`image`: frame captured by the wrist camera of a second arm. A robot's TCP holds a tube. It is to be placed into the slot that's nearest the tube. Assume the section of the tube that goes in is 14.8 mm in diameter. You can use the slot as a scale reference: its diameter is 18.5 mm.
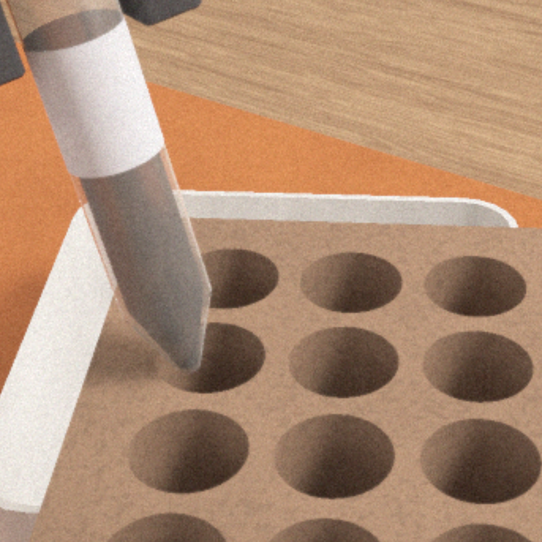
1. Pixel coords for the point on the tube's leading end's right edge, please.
(200, 364)
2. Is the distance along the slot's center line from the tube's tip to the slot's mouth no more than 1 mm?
yes
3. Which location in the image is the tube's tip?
(189, 367)
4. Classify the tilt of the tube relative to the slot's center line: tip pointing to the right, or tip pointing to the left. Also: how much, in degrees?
right, 12°
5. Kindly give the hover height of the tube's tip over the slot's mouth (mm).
0.6 mm
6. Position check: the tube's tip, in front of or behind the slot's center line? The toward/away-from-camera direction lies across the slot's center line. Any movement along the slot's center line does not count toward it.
in front
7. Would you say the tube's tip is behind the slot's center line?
no
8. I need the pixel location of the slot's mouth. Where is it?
(209, 356)
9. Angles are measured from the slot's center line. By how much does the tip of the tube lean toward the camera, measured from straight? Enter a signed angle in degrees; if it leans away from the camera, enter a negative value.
7°
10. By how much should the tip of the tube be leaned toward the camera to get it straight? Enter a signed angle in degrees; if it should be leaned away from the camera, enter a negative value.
-7°
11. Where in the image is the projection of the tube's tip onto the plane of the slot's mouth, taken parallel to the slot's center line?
(189, 369)
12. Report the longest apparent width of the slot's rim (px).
111 px
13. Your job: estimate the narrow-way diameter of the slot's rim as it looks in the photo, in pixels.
70 px
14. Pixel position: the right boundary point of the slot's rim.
(265, 351)
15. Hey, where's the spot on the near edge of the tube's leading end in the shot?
(189, 373)
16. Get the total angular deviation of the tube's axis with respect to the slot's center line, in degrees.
13°
